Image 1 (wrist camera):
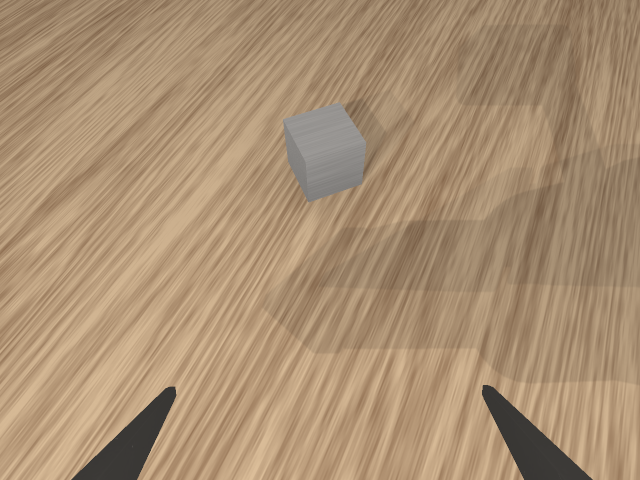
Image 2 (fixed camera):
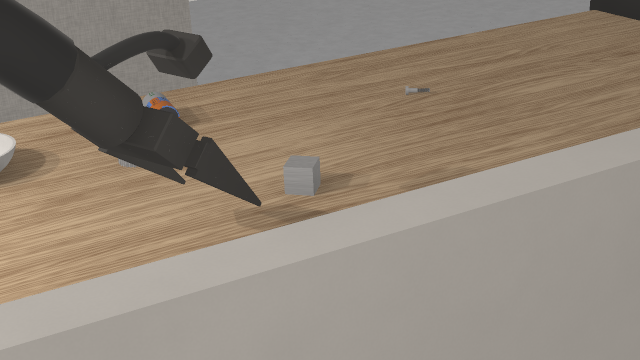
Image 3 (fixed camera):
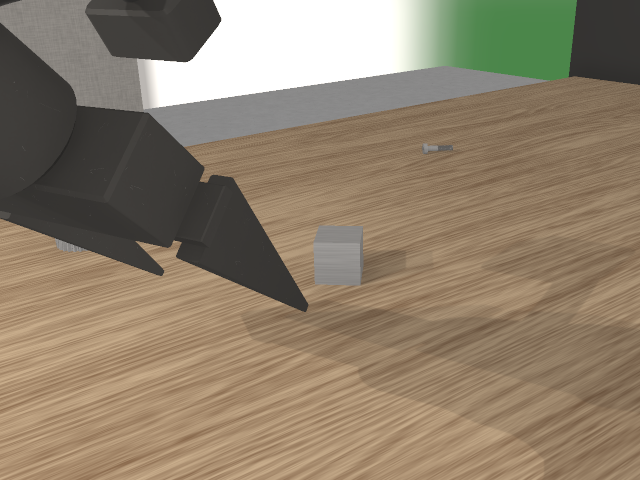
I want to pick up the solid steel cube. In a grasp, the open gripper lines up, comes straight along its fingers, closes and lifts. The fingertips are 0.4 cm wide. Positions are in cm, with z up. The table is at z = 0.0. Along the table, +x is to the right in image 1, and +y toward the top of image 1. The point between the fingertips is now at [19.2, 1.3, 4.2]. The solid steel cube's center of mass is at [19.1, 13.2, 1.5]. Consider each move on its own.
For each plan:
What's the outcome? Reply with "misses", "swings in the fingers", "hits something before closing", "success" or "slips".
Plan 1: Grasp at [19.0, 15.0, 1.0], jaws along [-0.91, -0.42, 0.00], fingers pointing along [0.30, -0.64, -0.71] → misses
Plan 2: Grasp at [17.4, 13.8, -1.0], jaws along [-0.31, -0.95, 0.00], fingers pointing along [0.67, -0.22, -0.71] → hits something before closing
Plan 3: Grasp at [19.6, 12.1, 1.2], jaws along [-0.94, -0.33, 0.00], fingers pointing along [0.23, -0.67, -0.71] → success
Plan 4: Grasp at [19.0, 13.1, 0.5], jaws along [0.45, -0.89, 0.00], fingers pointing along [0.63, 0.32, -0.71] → success
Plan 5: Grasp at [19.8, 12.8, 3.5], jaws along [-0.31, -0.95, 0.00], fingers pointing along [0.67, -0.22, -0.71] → misses
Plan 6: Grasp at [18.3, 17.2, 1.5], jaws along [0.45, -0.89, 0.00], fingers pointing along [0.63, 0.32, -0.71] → hits something before closing
